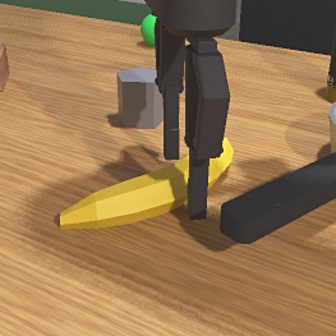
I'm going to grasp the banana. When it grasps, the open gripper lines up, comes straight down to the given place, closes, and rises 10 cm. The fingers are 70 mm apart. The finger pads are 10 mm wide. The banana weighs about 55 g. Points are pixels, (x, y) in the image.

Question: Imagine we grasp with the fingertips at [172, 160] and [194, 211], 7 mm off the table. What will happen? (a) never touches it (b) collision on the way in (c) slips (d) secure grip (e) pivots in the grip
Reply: d
